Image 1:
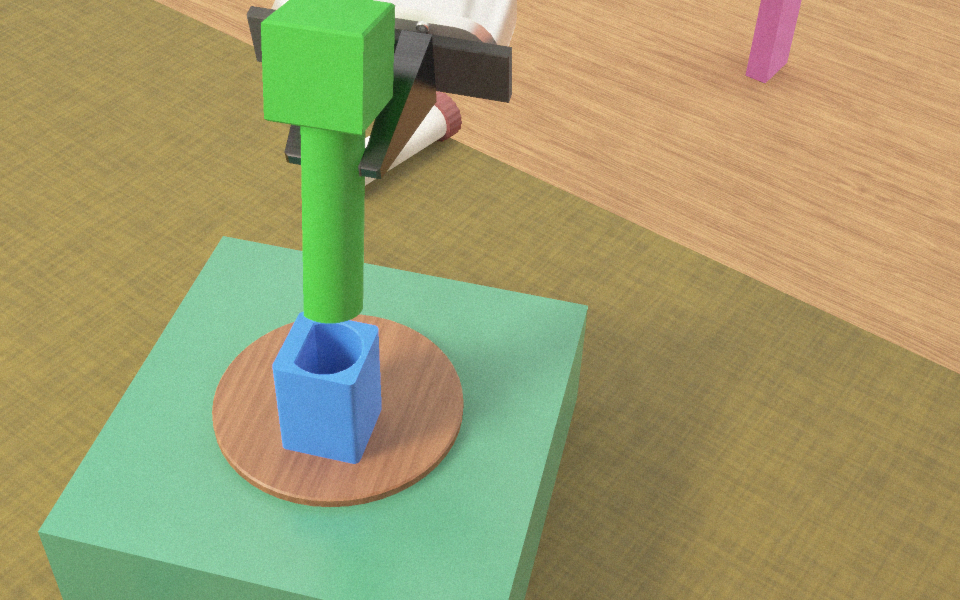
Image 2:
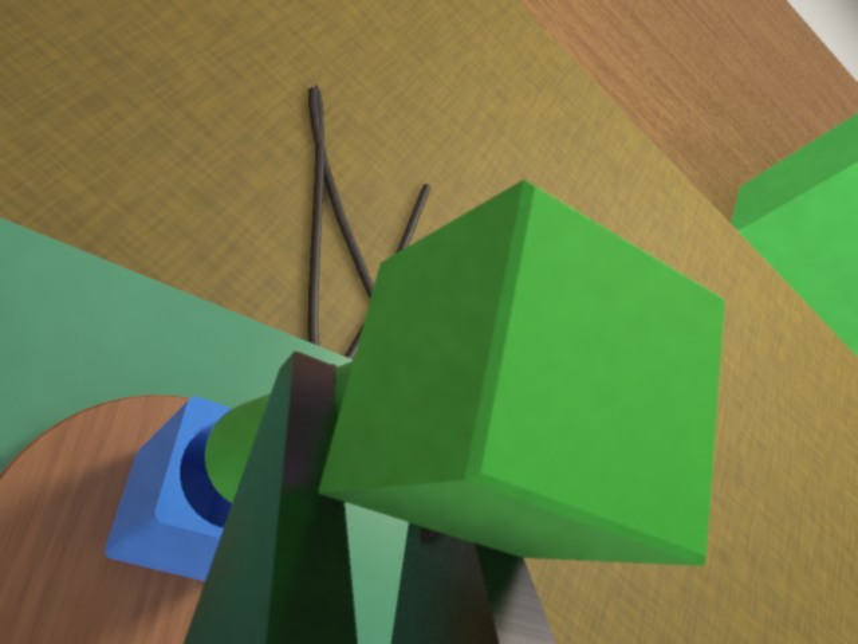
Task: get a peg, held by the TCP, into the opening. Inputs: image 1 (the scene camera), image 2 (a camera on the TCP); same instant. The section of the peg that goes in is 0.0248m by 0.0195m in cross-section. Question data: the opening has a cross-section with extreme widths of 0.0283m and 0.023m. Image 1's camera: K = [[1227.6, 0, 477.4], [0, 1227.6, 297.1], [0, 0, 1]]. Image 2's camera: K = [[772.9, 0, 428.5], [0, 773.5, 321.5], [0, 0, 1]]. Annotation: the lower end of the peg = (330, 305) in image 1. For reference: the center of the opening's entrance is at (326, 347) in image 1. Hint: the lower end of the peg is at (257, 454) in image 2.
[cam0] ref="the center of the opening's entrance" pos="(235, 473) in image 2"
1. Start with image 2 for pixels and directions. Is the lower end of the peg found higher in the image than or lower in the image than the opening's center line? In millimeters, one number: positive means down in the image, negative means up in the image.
1.6
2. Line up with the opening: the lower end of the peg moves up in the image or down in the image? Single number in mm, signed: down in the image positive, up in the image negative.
-1.6
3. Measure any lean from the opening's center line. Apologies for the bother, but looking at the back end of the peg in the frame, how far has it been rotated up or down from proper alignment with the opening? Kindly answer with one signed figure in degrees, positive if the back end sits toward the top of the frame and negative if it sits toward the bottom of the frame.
-11.7°
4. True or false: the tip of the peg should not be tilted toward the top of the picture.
True
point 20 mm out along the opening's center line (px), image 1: (323, 310)
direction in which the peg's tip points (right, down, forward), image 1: [-0.06, 0.85, 0.53]
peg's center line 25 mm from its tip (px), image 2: (300, 445)
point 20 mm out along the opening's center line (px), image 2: (266, 451)
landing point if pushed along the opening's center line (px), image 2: (224, 477)
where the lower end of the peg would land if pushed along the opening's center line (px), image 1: (333, 344)
